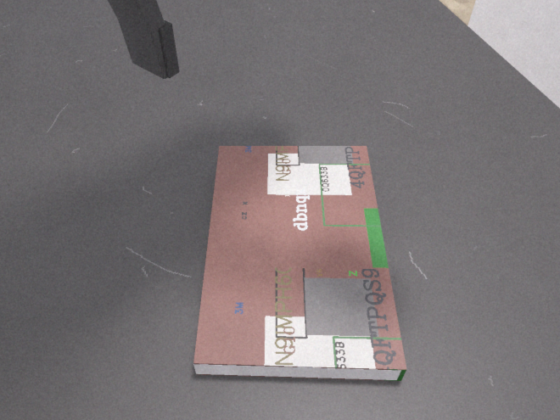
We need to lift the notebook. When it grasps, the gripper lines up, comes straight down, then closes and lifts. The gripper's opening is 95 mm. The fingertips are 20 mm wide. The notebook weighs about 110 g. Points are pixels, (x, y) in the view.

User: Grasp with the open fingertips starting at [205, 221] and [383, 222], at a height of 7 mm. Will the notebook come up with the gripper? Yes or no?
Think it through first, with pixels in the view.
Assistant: Way in: clear.
The fingers overlap it by 5 mm from their tips.
Width at the pads: 87 mm
Once gripped, the pads press on it head-on.
Weight: about 110 g
Center of mass: [294, 243], 14 mm horizontally from the middle of where it's gripped
The pads can hold that.
Answer: Yes
